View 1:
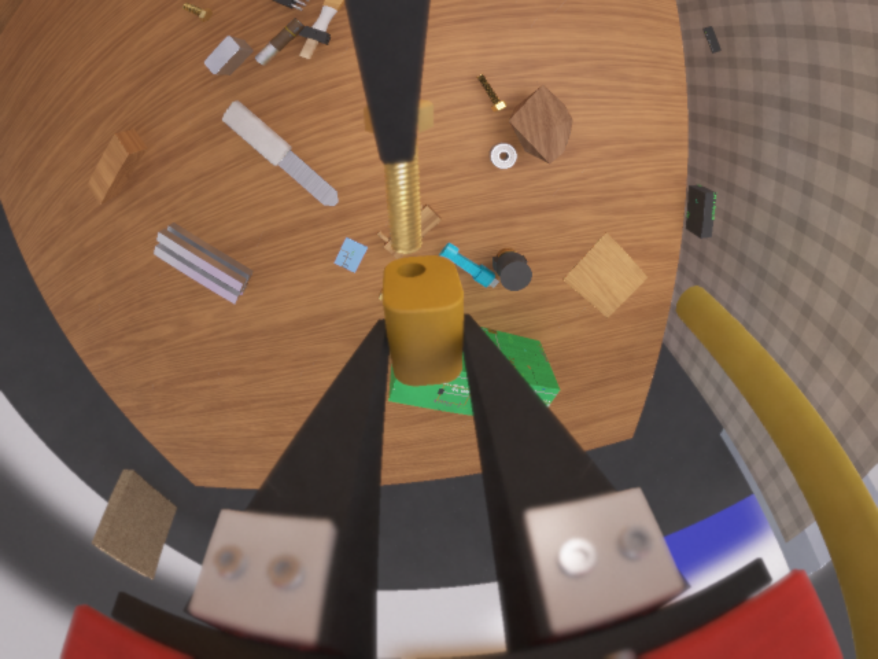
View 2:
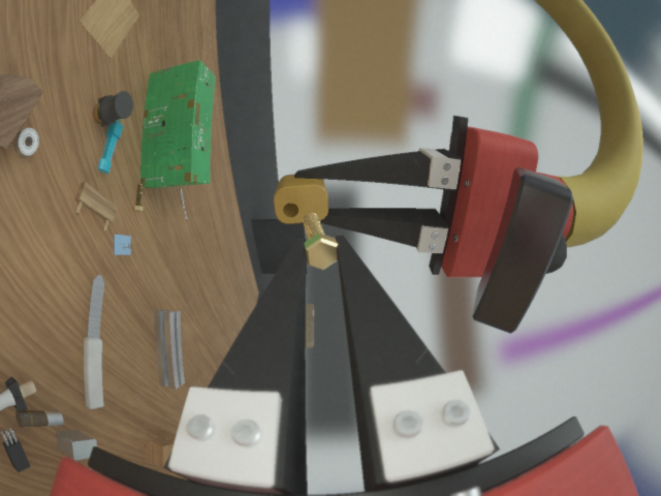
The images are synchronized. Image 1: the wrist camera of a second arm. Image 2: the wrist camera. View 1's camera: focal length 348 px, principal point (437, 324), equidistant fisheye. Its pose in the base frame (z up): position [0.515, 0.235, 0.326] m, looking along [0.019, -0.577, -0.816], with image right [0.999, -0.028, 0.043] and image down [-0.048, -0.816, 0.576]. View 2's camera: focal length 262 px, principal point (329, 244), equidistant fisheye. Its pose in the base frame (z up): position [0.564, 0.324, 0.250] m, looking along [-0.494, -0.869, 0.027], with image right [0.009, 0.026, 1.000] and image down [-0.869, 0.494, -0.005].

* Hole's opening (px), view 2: (290, 210)
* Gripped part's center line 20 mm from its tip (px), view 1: (401, 171)
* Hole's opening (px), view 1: (411, 269)
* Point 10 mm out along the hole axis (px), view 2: (289, 217)
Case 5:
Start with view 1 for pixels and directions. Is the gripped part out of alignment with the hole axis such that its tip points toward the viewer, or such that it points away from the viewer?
Away
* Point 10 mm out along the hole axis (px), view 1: (409, 239)
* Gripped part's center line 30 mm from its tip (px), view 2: (320, 248)
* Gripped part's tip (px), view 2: (310, 219)
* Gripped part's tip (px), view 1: (406, 246)
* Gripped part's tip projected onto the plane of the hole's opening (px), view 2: (310, 209)
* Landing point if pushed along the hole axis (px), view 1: (409, 289)
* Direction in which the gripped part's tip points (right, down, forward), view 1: [0.00, 0.71, 0.71]
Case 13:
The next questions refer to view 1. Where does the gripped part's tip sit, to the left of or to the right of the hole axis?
Left
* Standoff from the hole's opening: 13.0 mm
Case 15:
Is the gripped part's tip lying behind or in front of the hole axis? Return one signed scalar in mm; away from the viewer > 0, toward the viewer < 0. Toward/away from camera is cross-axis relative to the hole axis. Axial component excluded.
-10.6
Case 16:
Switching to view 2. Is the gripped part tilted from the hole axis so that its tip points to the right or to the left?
Left
